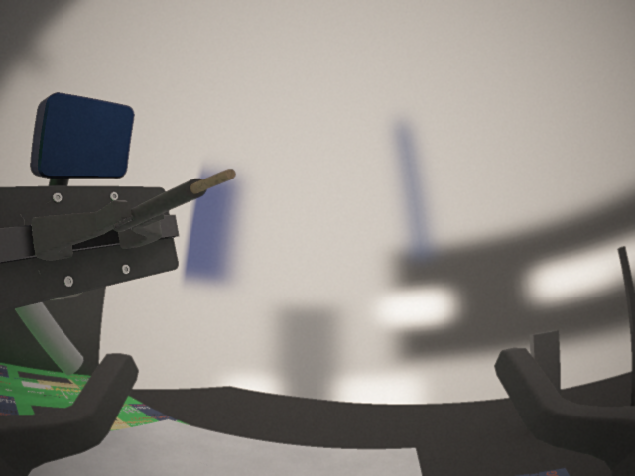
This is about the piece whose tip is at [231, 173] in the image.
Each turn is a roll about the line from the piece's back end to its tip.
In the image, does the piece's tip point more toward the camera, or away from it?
toward
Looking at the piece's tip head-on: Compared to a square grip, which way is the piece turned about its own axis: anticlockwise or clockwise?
anticlockwise
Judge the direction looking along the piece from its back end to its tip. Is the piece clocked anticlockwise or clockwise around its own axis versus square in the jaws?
clockwise
